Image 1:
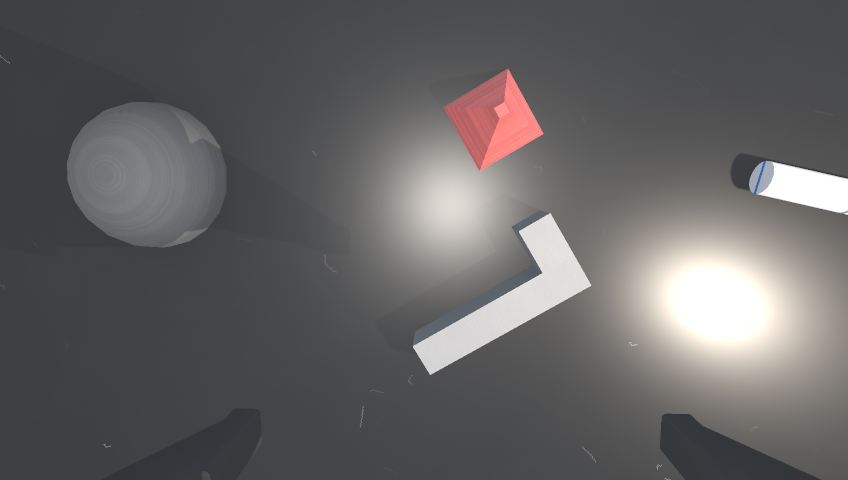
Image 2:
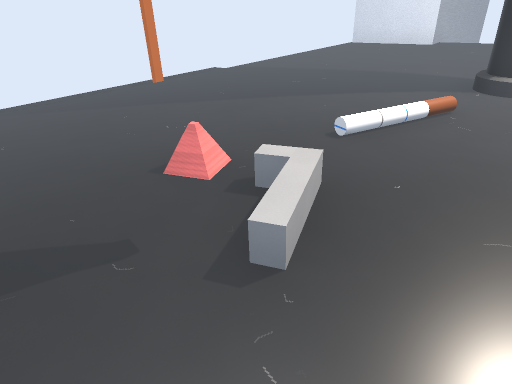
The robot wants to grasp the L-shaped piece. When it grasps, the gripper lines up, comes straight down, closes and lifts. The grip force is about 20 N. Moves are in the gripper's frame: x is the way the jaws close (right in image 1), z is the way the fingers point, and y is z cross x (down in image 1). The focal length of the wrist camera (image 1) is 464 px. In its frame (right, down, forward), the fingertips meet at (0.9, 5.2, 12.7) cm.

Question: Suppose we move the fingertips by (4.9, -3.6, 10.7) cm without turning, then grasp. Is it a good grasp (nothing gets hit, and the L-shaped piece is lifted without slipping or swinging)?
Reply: Yes.

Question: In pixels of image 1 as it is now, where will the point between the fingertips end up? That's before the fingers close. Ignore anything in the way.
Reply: (551, 246)
